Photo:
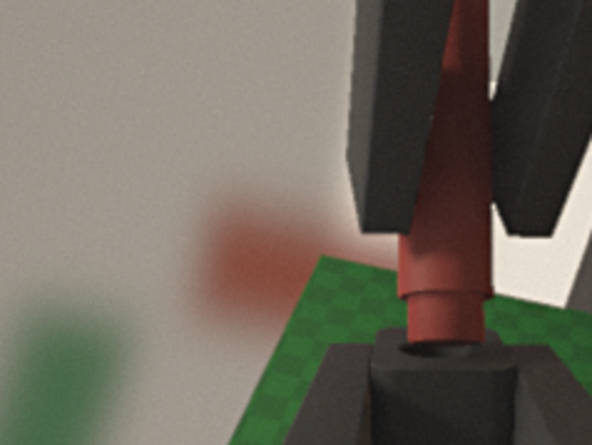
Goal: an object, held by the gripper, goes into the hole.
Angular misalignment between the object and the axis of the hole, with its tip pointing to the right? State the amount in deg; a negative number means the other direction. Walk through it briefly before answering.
Tip at (446,343)
50 mm back along its center line: (444,62)
If it were straight, that would be at (450,27)
The difference has a component of 5.5 px to the left
At about 6.04 px/mm, that's 5.5 / 6.04 = 0.9 mm
Its tail end leans asin(0.9 / 50) = 1° that way, so its tip points to the right
Final answer: 1

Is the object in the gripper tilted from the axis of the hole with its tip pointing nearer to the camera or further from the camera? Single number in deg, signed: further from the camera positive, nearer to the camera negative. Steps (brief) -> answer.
If it were straight, the object would be seen about 77° from end-on
It's seen about 96° from end-on
Its tail end leans 96 - 77 = 19° further from the camera, so its tip points nearer to the camera
Final answer: -19

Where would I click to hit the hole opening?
(438,348)

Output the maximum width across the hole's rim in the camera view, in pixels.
74 px

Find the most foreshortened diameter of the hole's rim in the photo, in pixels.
17 px

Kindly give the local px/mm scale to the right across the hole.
5.7

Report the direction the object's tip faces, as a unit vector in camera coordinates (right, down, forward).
[-0.01, 0.99, -0.15]

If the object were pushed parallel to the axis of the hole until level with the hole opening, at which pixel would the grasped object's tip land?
(446,355)

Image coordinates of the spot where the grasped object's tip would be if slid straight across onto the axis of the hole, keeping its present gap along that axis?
(438,336)
